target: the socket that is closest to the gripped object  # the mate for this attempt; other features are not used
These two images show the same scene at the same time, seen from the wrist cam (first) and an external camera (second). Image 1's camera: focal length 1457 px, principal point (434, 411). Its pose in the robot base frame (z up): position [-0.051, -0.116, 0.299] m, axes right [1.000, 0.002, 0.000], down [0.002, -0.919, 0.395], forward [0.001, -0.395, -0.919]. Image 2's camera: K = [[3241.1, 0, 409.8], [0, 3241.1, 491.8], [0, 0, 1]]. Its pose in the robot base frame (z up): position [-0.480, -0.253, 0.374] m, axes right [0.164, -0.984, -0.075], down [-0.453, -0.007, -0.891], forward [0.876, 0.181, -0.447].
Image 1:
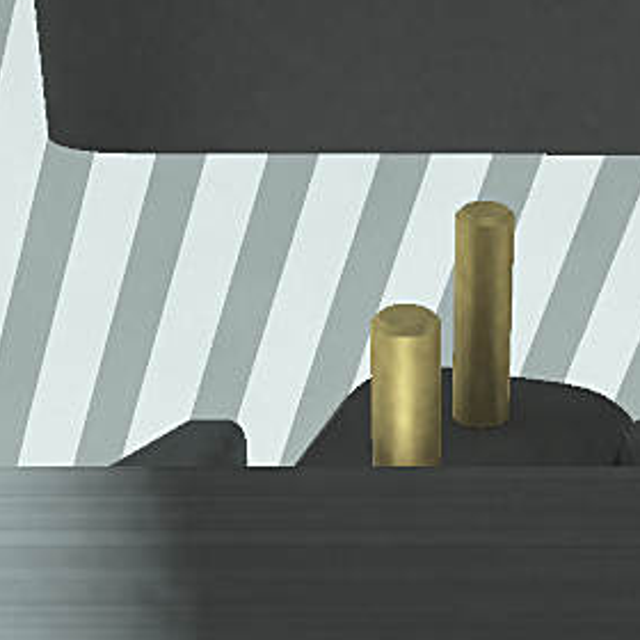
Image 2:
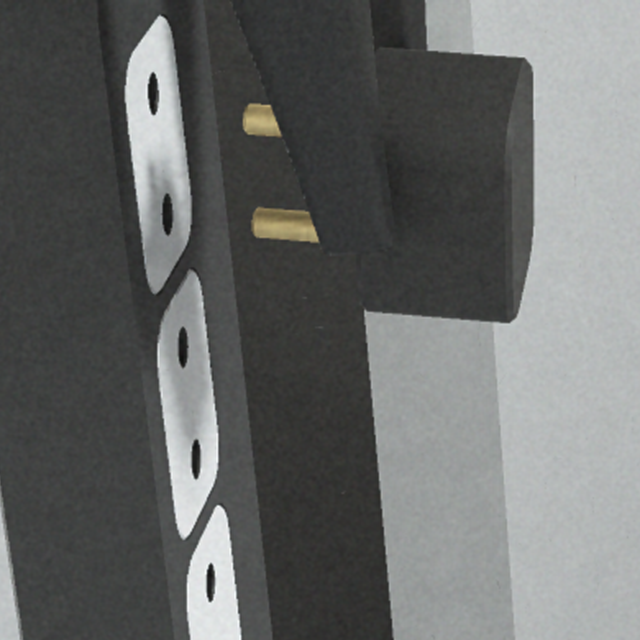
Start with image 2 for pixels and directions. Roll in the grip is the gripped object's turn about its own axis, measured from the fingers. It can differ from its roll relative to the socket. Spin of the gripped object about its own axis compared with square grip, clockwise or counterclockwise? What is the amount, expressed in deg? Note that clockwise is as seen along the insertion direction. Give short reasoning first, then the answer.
Across its tip, its midline runs from (244, 107) to (255, 233)
Square in the fingers, that would run from (249, 96) to (250, 244)
So it's rolled about 17° counterclockwise
Answer: 17° counterclockwise

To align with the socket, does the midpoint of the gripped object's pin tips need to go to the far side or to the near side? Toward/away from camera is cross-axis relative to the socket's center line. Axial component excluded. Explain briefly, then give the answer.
Image 2: tip at (250, 171), socket at (160, 154)
Image 1: tip at (448, 257), socket at (541, 32)
Let g be the gap along the axis, d the offset away from image 2's camera, and s the offset downward in image 2
s ≈ 2.6 mm
In image 2 it looks 12.9 mm out along the axis: 0.97 g + 0.25 d = 12.9
In image 1 it looks -5.7 mm across the axis (right is positive): 0.9 d - 0.43 s = -5.7
Solving: g = 14.6 mm, d = -5.1 mm
Answer: far side

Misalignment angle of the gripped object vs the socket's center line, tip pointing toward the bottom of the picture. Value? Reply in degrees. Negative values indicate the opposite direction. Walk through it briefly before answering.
Tip at (250, 171)
30 mm back along its center line: (453, 187)
If it were straight, that would be at (453, 169)
The difference has a component of 18.3 px toward the bottom of the picture
At about 6.98 px/mm, that's 18.3 / 6.98 = 2.6 mm
Its rear end leans asin(2.6 / 30) = 5° that way, so its tip points toward the top of the picture
Answer: -5

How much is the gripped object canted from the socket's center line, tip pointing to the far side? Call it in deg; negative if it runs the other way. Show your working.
Tip at (250, 171)
30 mm back along its center line: (453, 187)
If it were straight, that would be at (453, 169)
The difference has a component of 1.1 px to the far side
At about 1.16 px/mm, that's 1.1 / 1.16 = 0.9 mm
Its rear end leans asin(0.9 / 30) = 2° that way, so its tip points to the near side
Answer: -2

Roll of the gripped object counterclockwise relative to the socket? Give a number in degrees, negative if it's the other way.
16

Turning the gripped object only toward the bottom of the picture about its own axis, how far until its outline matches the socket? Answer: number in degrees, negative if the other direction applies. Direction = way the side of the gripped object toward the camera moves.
-16
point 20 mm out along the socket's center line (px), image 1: (531, 335)
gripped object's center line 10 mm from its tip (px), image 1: (447, 390)
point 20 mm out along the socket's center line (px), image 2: (292, 153)
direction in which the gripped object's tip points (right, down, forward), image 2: [-0.99, -0.09, 0.14]
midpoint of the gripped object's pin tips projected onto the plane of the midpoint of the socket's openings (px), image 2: (152, 172)
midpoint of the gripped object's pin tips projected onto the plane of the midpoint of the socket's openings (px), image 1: (450, 31)

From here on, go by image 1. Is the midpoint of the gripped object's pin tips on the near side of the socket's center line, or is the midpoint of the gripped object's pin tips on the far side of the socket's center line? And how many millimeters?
0.3 mm to the far side

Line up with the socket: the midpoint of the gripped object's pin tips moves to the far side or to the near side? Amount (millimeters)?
0.3 mm to the near side
